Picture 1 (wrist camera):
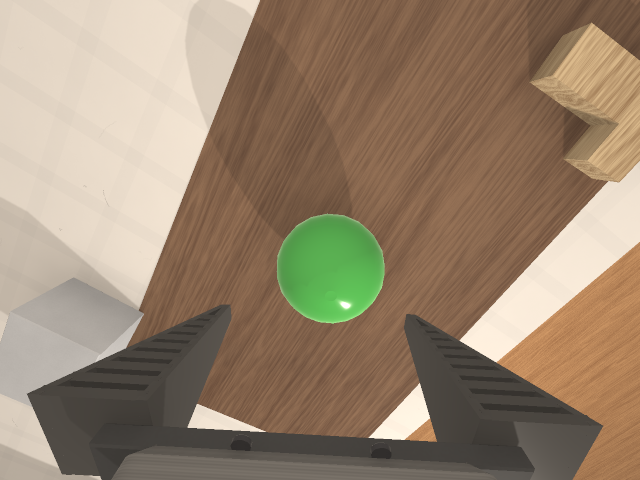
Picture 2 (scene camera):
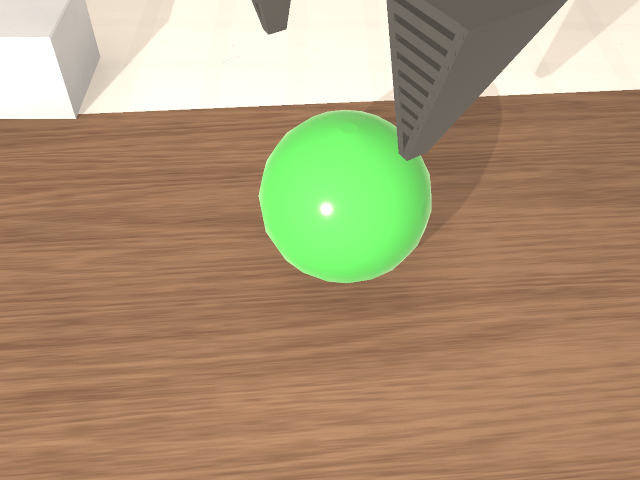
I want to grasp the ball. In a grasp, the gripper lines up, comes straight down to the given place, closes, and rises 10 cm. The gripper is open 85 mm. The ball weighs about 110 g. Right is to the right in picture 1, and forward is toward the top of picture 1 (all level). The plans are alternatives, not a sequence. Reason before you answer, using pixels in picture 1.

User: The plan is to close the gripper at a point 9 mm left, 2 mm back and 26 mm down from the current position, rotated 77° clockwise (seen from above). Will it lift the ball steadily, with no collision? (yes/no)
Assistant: Open fingertips: (288, 223) and (316, 350)
Their height above the table: 60 mm
Way in: clear.
The fingers overlap it by 8 mm from their tips.
They meet a corner or a slope.
That's too steep for friction to hold.
Answer: no

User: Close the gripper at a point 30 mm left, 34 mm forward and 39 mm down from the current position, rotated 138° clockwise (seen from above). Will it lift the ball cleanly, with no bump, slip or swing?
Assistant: Open fingertips: (217, 267) and (324, 179)
Their height above the table: 47 mm
Way in: clear.
Between the pads: nothing. They close 11 mm to the side of it.
Answer: No

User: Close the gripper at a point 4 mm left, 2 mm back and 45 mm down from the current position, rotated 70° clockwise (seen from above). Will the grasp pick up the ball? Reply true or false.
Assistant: Open fingertips: (291, 216) and (332, 329)
Their height above the table: 42 mm
Way in: clear.
The fingers overlap it by 28 mm from their tips.
Width at the pads: 66 mm
Once gripped, the pads press on it about 15° from head-on.
Weight: about 110 g
Center of mass: (330, 267), 11 mm horizontally from the middle of where it's gripped
The pads can hold that.
Answer: true

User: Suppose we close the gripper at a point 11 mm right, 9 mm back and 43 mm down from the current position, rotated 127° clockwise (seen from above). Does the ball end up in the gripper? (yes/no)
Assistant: Open fingertips: (296, 329) and (382, 240)
Their height above the table: 43 mm
Way in: clear.
The fingers overlap it by 26 mm from their tips.
Width at the pads: 66 mm
Once gripped, the pads press on it about 15° from head-on.
Weight: about 110 g
Center of mass: (330, 267), 10 mm horizontally from the middle of where it's gripped
The pads can hold that.
Answer: yes

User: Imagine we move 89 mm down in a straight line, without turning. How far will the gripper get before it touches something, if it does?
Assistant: Path of the gripper's tip: (317, 316) to (321, 248)
Height above the table: 86 mm to -3 mm
After 79 mm, the body of the gripper hits the ball at (331, 300).
Answer: About 79 mm

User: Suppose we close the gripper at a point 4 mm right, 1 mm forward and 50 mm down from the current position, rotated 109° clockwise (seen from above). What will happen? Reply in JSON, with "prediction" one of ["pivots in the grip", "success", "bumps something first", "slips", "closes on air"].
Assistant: Open fingertips: (303, 319) and (352, 211)
Their height above the table: 37 mm
Way in: clear.
The fingers overlap it by 34 mm from their tips.
Width at the pads: 69 mm
Once gripped, the pads press on it about 5° from head-on.
Weight: about 110 g
Center of mass: (330, 267), 2 mm horizontally from the middle of where it's gripped
The pads can hold that.
Answer: {"prediction": "success"}

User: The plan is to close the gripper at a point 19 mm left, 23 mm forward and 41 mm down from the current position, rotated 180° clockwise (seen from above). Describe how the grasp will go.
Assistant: Open fingertips: (217, 238) and (358, 245)
Their height above the table: 46 mm
Way in: a finger hits the ball at (361, 262).
Answer: A finger hits the ball on the way in.

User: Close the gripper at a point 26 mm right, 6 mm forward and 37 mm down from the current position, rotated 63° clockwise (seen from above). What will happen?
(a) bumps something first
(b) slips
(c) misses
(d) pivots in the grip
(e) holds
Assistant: Open fingertips: (334, 208) and (386, 324)
Their height above the table: 49 mm
Way in: clear.
The fingers overlap it by 17 mm from their tips.
They meet a corner or a slope.
That's too steep for friction to hold.
Answer: b
